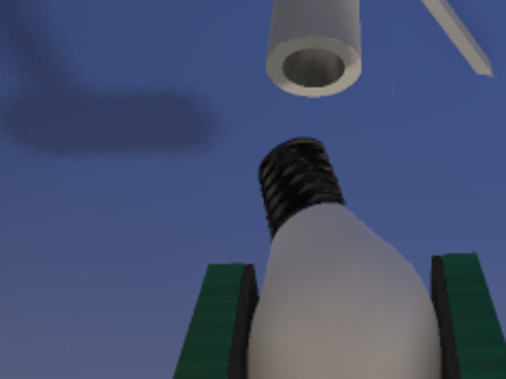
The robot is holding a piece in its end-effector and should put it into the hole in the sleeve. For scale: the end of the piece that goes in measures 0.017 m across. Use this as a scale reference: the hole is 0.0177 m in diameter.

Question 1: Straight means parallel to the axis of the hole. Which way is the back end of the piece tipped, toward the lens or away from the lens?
Toward the lens
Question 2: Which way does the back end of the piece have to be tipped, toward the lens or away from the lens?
Away from the lens
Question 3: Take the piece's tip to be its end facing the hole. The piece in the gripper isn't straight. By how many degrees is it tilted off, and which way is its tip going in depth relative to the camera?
10°, tip away from the camera
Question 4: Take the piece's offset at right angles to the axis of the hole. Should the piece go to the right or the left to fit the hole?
It should go to the right.
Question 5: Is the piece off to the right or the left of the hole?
It's off to the left.
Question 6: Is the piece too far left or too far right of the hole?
left
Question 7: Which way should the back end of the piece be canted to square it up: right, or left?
It should be canted left.
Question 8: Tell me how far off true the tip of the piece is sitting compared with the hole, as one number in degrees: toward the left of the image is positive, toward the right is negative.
18°
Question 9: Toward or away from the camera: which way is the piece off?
Toward the camera
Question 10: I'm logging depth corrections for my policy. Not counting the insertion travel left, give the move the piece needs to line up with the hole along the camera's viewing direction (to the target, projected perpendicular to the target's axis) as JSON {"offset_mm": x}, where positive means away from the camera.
{"offset_mm": 3.0}
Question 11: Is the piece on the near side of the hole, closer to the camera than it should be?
Yes
